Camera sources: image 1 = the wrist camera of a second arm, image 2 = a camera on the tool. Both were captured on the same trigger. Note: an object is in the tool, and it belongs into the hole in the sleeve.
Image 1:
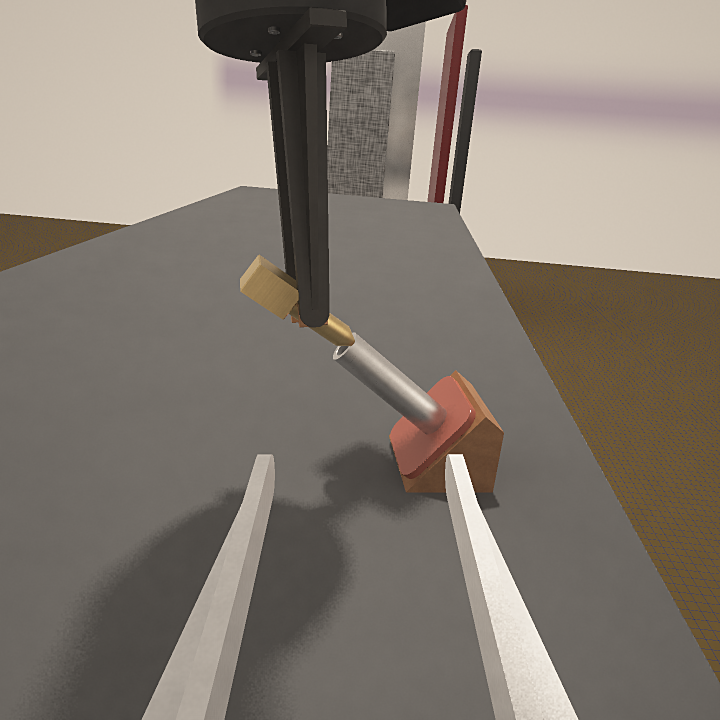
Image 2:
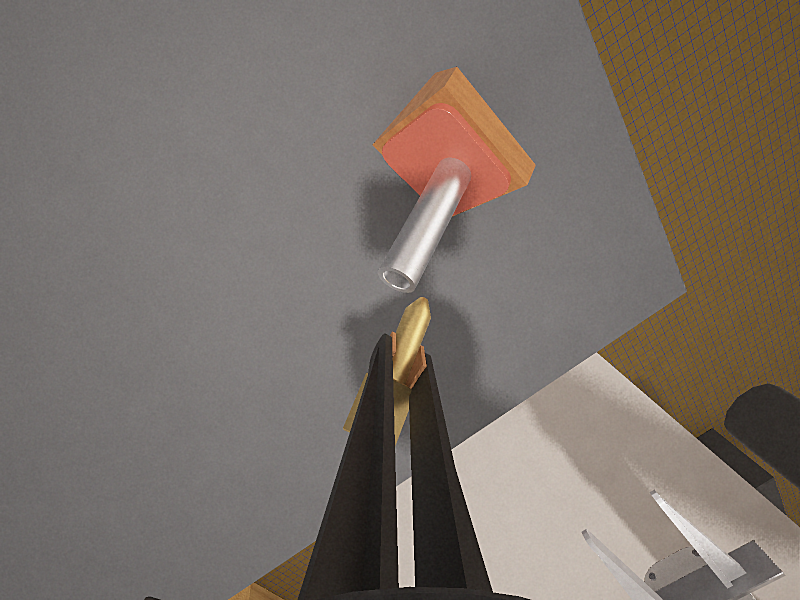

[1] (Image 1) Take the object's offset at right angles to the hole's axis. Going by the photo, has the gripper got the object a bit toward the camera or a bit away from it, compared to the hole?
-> A bit toward the camera, 13 mm.
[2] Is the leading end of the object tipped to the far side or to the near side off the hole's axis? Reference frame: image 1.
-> far side
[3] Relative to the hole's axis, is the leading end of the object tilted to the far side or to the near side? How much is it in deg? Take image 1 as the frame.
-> far side, 5.8°
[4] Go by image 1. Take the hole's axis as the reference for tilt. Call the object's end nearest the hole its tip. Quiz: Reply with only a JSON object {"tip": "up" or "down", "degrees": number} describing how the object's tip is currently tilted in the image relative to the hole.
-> {"tip": "up", "degrees": 5.1}
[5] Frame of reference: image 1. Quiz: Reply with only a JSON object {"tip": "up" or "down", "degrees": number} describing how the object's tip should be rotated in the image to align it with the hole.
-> {"tip": "down", "degrees": 5.1}
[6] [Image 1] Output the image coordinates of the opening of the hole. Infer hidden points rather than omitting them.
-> (344,345)
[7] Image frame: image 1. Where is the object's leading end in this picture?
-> (352,342)
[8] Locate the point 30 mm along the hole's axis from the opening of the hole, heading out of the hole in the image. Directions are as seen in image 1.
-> (299,308)
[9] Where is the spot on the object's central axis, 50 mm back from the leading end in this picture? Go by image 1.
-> (268,285)
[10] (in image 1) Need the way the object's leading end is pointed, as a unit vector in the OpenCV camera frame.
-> [0.75, 0.51, 0.43]
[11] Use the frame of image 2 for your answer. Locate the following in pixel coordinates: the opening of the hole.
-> (396,280)
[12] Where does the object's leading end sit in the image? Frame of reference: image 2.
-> (423,299)
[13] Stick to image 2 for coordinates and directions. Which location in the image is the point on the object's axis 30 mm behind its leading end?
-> (397,365)
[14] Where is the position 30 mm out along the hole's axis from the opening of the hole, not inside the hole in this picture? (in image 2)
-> (364,340)
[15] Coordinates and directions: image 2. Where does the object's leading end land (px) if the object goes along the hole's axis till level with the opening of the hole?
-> (425,295)
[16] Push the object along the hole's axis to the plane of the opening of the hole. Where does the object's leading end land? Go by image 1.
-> (355,345)
